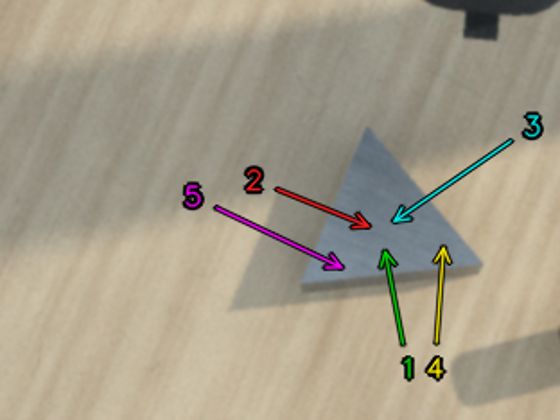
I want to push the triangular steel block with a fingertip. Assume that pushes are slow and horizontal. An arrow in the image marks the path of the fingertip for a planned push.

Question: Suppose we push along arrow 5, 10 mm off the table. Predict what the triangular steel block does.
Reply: It slides, and turns counterclockwise by about 20° (seen from above).
